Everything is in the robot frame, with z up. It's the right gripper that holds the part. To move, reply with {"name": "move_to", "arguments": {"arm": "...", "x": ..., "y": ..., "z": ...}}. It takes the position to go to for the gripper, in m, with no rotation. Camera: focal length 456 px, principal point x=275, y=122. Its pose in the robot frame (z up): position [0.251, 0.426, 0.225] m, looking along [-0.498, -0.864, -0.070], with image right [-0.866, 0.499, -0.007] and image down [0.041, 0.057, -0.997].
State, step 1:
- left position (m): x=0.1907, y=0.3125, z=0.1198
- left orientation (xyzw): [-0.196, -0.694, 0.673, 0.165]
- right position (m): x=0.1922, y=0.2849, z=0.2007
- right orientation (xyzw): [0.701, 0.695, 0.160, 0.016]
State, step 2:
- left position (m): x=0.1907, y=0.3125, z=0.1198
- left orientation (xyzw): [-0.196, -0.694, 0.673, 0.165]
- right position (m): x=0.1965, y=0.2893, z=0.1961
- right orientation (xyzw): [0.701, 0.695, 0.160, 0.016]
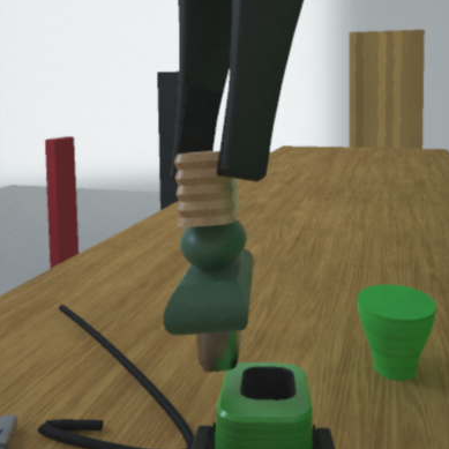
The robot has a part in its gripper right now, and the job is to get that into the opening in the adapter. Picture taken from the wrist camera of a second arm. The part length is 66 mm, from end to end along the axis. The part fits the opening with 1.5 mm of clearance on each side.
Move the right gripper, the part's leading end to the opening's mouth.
{"name": "move_to", "arguments": {"arm": "right", "x": 0.1847, "y": 0.2988, "z": 0.1896}}
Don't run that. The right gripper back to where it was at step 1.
{"name": "move_to", "arguments": {"arm": "right", "x": 0.1922, "y": 0.2849, "z": 0.2007}}
